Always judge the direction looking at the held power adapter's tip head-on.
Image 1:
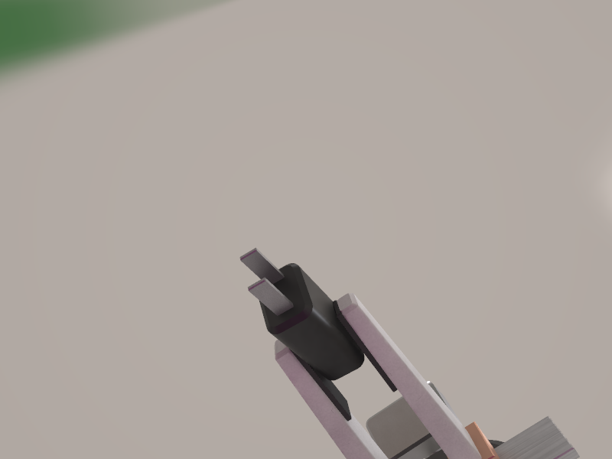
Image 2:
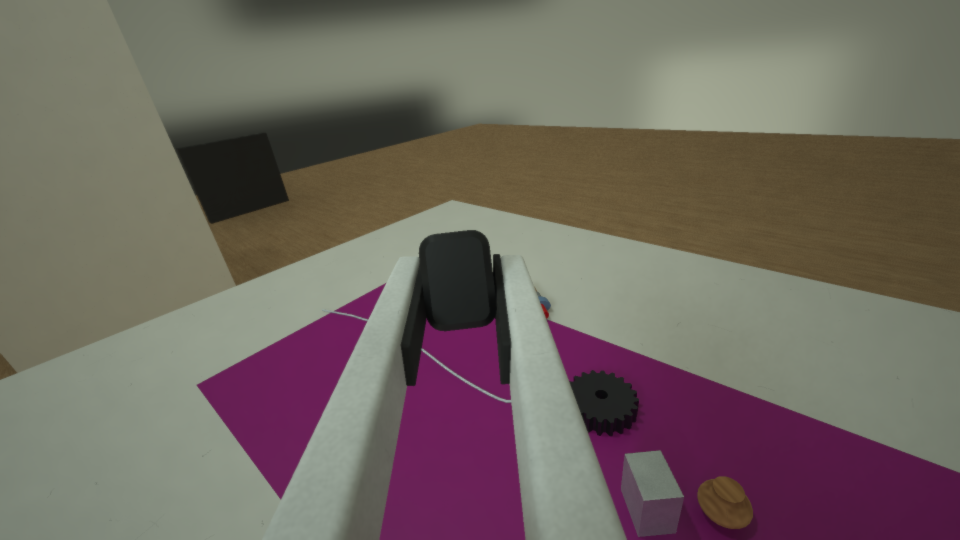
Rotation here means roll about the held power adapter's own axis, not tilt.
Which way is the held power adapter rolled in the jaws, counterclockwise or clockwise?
clockwise
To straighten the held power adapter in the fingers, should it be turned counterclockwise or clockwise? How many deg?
6 degrees counterclockwise
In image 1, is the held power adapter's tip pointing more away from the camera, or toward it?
toward
